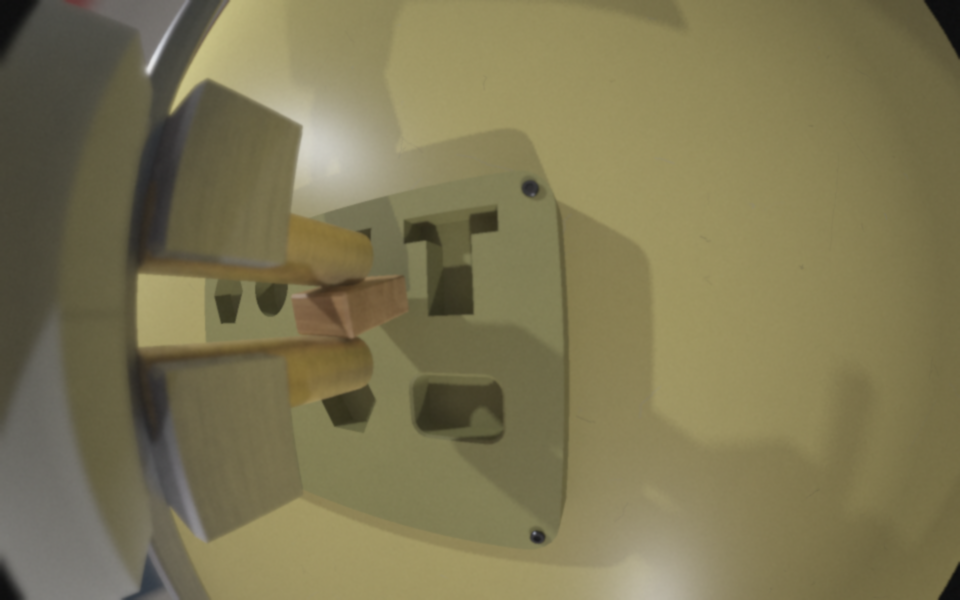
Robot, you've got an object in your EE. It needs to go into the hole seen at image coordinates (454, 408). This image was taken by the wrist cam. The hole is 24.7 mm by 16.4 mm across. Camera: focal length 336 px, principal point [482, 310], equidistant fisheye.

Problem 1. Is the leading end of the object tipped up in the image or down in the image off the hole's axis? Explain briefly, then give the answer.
Leading end at [379, 293]
20 mm back along its center line: [325, 313]
If it were straight, that would be at [324, 289]
The difference has a component of 21.9 px down in the image
At about 4.68 px/mm, that's 21.9 / 4.68 = 4.7 mm
Its back end leans asin(4.7 / 20) = 14° that way, so its leading end points up in the image
Answer: up
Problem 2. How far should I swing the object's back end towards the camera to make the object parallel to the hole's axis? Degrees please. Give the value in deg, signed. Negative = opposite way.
+4
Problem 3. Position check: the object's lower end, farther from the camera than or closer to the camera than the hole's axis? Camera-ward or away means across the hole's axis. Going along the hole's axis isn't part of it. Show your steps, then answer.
Leading end at [379, 293], hole at [454, 408]
Gap along the axis ≈ 4.0 mm
Pushed straight in, it lands at [388, 294]
Its miss has a component of 40.6 px farther from the camera
Scale that way ≈ 3.35 px/mm
Offset = 40.6 / 3.35 = 12.1 mm
Answer: farther
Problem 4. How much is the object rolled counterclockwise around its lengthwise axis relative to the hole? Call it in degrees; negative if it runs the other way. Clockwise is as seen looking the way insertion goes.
-2
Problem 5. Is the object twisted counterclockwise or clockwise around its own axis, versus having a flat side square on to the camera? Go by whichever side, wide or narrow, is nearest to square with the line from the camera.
clockwise
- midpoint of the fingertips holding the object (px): [339, 310]
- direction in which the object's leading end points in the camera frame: [0.33, -0.24, 0.91]
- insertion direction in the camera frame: [0.33, 0.00, 0.94]
